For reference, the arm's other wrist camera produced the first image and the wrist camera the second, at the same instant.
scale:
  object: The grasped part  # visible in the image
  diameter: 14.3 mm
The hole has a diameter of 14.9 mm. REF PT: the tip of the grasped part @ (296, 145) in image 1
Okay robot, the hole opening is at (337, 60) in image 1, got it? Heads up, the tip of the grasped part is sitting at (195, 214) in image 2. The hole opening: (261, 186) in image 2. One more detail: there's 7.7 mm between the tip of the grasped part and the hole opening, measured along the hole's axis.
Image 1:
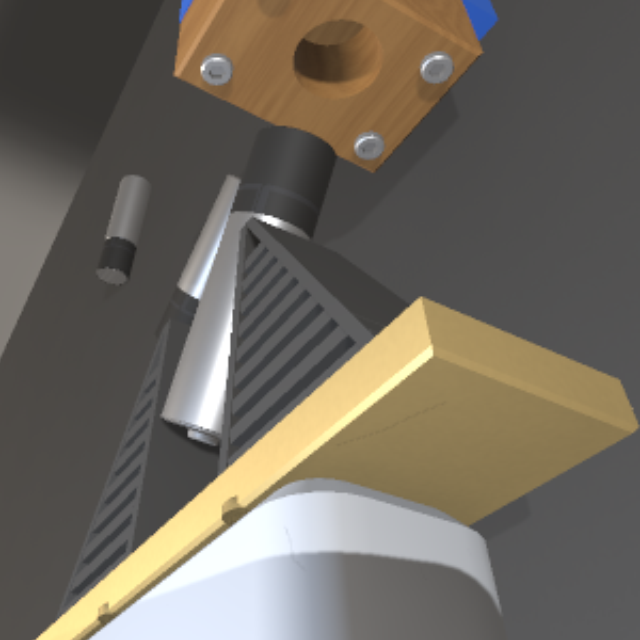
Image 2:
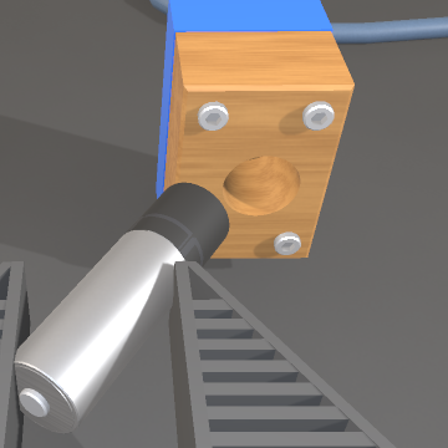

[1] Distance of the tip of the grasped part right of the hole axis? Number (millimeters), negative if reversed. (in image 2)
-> -13

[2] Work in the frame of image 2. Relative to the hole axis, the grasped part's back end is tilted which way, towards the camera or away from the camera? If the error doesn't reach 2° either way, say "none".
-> towards

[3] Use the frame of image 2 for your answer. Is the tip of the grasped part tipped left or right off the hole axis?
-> right

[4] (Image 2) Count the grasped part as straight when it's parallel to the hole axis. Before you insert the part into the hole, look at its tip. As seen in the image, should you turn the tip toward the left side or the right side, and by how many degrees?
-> The left side, 31.1 degrees
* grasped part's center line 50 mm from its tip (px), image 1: (204, 432)
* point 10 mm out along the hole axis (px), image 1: (342, 94)
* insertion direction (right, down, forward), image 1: [0.02, -0.71, 0.70]
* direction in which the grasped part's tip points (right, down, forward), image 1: [0.30, -0.92, 0.26]
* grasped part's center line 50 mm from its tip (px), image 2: (37, 399)
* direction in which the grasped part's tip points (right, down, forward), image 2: [0.55, -0.58, 0.61]
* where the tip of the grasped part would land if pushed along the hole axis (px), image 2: (191, 187)
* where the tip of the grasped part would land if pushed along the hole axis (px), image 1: (294, 119)
